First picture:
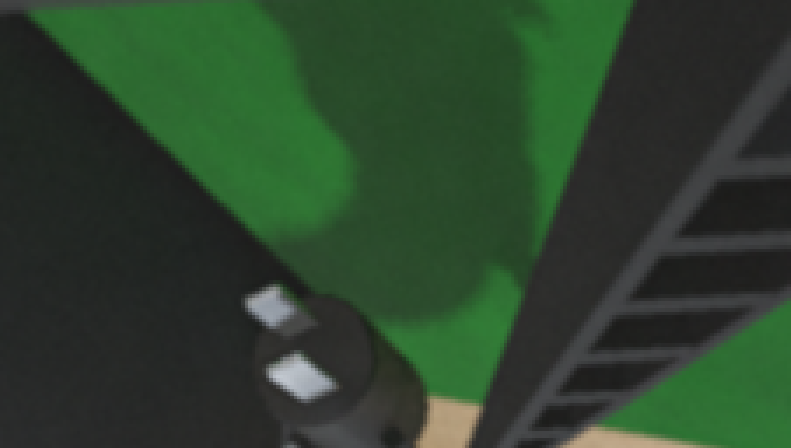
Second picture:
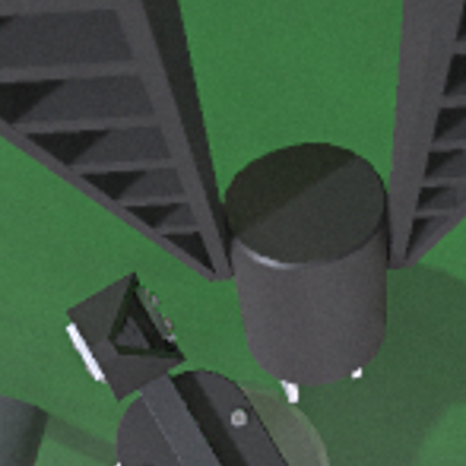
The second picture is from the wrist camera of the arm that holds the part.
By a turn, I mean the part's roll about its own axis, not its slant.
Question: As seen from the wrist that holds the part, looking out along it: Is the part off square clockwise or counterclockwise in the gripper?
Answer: Counterclockwise
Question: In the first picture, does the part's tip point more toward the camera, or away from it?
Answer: Toward
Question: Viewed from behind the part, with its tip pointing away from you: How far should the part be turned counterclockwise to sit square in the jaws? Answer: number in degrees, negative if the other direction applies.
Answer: -19
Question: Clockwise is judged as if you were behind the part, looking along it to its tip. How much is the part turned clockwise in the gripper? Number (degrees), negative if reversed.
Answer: -19
